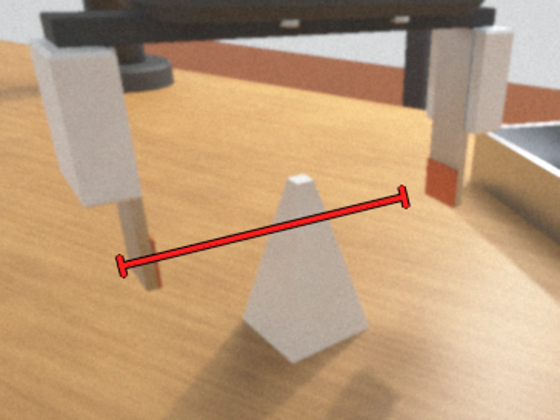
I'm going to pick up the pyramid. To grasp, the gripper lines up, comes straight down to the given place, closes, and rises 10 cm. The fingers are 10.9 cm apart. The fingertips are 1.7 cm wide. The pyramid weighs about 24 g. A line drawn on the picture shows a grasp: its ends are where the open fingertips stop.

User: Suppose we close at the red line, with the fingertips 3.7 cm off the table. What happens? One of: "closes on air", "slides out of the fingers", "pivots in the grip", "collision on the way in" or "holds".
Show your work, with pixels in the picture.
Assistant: Open fingertips: [121, 266] and [403, 196]
Way in: clear.
The fingers overlap it by 2.1 cm from their tips.
Width at the pads: 1.6 cm
Once gripped, the pads press on it about 15° from head-on.
Weight: about 24 g
Center of mass: [304, 283], 0.5 cm horizontally from the middle of where it's gripped
The pads can hold that.
Answer: holds
